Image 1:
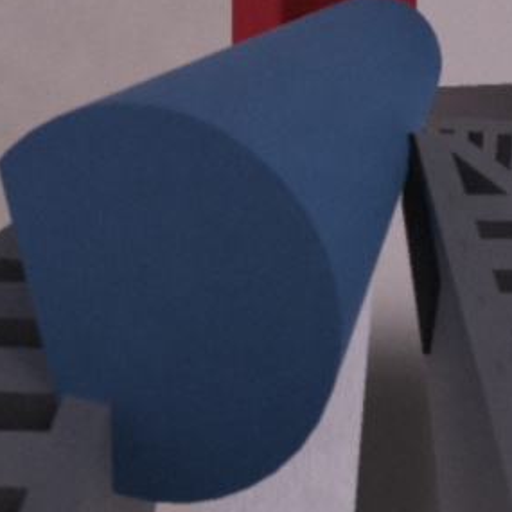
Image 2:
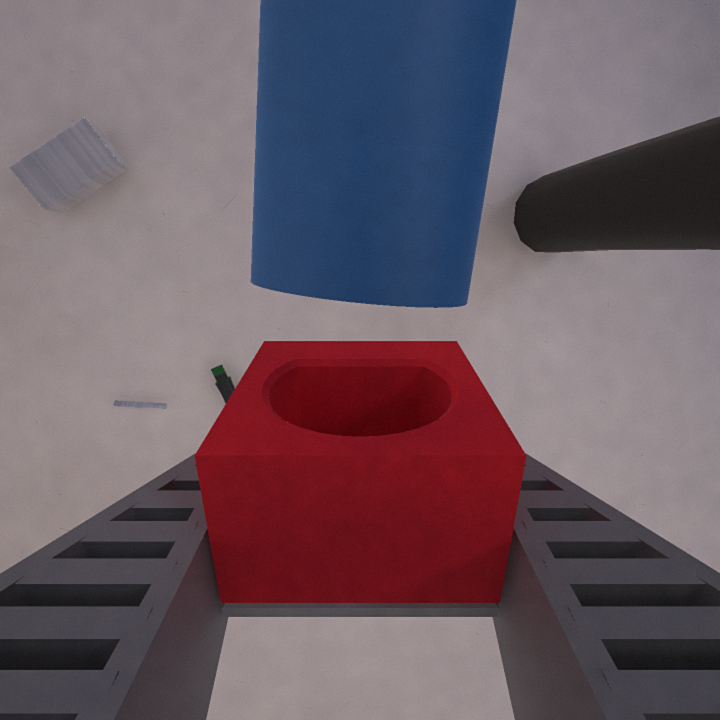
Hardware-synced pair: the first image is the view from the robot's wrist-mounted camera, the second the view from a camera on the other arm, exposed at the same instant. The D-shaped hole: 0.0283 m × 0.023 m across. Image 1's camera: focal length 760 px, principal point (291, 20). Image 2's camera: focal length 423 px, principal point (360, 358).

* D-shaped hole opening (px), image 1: (322, 37)
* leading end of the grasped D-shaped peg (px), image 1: (373, 61)
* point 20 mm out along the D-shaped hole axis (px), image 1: (314, 61)
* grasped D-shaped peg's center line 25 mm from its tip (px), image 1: (349, 85)
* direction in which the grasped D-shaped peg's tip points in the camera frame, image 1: [0.25, -0.10, 0.96]
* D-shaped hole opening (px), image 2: (360, 383)
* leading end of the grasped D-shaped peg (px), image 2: (359, 290)
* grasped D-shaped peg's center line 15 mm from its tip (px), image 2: (373, 151)
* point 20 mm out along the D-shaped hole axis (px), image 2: (360, 252)
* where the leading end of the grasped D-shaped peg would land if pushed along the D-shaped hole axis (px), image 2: (359, 418)
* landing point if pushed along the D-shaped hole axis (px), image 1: (373, 39)
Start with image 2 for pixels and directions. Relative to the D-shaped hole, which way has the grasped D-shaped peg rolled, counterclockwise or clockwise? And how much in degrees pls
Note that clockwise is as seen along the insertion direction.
16 degrees counterclockwise
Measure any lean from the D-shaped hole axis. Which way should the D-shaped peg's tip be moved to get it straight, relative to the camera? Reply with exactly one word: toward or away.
away
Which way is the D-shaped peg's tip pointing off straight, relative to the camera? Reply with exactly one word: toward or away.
toward
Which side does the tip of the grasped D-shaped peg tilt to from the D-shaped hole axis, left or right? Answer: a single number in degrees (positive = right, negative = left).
-6
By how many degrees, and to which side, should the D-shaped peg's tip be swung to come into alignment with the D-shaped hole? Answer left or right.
6 degrees, right
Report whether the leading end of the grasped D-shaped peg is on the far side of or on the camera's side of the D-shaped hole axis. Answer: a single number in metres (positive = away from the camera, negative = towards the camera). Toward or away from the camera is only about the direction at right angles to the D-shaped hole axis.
-0.0107
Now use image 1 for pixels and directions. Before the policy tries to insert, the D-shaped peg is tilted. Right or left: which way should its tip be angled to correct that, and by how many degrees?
Left, 8 degrees
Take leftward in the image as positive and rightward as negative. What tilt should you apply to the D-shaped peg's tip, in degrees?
8°
